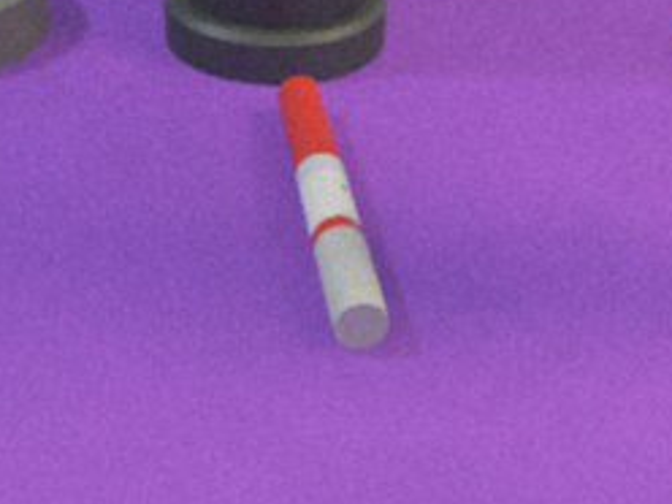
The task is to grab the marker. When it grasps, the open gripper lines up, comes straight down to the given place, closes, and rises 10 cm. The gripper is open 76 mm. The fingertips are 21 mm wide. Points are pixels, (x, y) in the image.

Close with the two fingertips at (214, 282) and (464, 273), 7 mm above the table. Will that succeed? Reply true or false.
true
